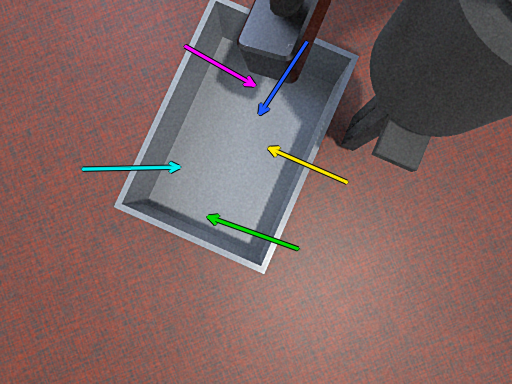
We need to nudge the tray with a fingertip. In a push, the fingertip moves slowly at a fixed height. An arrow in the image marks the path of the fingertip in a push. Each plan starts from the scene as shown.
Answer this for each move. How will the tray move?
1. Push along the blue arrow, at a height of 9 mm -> It slides along with almost no turn.
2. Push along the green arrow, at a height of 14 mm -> It slides, and turns clockwise by about 30° (seen from above).
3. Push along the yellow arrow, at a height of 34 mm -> It slides along with almost no turn.
